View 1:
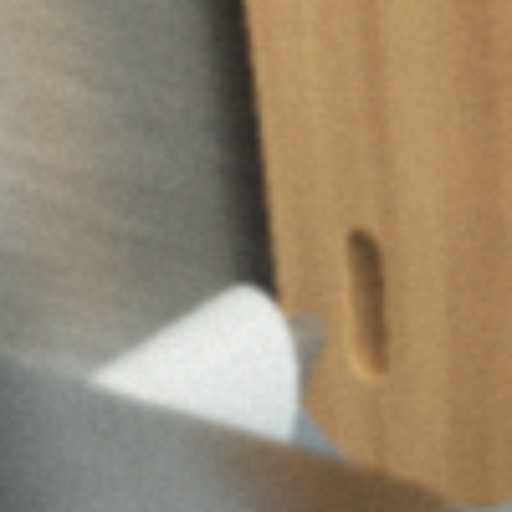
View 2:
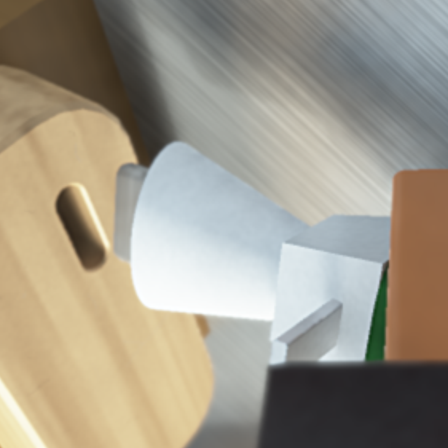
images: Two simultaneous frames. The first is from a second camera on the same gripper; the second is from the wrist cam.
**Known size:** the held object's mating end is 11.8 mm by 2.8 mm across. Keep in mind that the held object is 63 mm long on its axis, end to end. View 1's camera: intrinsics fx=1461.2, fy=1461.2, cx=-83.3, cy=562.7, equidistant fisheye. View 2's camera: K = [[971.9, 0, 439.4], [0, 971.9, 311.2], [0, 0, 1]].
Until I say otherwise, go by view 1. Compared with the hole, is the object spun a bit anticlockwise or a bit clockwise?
clockwise

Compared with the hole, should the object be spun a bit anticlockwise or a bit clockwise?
anticlockwise

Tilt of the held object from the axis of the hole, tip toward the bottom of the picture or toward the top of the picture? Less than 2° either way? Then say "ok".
down

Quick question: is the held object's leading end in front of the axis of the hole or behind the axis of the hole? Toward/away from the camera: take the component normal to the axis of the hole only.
behind

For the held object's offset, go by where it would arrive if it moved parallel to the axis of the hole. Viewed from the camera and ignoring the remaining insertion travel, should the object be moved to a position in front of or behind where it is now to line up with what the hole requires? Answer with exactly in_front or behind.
in_front

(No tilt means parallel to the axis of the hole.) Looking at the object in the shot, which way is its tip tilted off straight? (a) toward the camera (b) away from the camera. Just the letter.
a

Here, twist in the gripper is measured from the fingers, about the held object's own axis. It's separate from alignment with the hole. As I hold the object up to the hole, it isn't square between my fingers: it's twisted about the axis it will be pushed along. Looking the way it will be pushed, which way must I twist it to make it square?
Counterclockwise

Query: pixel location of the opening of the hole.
x=364, y=306

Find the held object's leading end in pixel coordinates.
x=301, y=365

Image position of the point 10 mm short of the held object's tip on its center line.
x=203, y=403

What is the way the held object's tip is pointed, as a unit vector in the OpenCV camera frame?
[0.89, -0.36, 0.30]

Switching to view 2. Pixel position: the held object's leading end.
x=122, y=210

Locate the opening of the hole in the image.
x=83, y=229

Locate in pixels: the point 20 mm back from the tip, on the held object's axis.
x=275, y=266

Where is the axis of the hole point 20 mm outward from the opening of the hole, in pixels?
x=213, y=297

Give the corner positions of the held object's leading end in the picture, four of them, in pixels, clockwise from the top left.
x=116, y=166, x=131, y=161, x=127, y=251, x=112, y=258

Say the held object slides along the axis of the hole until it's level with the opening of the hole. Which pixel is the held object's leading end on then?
x=87, y=193

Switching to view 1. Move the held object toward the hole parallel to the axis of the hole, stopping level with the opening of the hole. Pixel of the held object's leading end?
x=345, y=342
